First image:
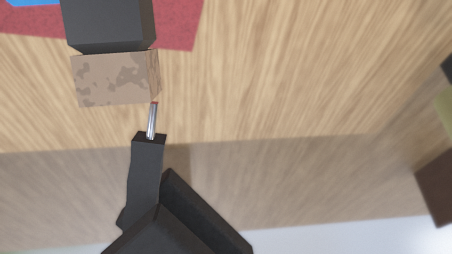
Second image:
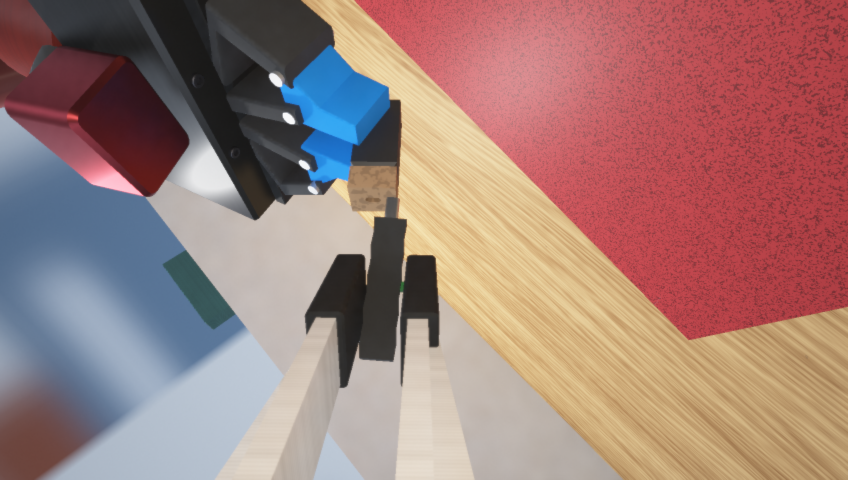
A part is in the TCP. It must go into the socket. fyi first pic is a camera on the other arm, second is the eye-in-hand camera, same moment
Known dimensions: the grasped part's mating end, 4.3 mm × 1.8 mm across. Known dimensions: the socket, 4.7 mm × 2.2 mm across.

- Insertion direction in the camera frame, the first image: [-0.06, -0.96, -0.26]
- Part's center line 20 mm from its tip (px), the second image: [386, 259]
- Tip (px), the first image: [154, 102]
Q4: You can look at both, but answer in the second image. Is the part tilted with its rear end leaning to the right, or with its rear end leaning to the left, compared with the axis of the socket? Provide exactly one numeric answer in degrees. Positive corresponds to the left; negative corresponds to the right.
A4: 2
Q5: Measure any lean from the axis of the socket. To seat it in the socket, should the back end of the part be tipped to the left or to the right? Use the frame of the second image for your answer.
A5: right
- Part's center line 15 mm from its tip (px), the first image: [146, 167]
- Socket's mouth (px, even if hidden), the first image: [125, 97]
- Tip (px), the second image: [393, 198]
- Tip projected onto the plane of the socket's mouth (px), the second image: [393, 191]
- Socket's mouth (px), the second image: [373, 200]
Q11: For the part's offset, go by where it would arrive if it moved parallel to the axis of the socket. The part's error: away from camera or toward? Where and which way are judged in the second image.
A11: Toward the camera.
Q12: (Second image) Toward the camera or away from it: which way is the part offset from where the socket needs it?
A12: Toward
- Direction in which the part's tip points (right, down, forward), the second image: [0.07, -0.94, 0.33]
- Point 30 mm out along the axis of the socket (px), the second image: [365, 283]
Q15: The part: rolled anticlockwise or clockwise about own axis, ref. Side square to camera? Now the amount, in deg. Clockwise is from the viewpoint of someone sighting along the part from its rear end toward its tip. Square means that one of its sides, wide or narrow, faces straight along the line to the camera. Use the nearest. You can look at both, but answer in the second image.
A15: Hard to tell from this view: probably between 22° clockwise and 7° anticlockwise. I'd look again from closer, or from another side.
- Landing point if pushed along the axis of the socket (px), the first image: [153, 90]
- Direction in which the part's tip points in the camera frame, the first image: [0.16, -0.97, -0.19]
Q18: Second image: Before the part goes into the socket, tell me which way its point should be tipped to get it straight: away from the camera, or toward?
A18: Away
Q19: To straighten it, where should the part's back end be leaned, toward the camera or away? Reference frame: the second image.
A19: It should be leaned toward the camera.
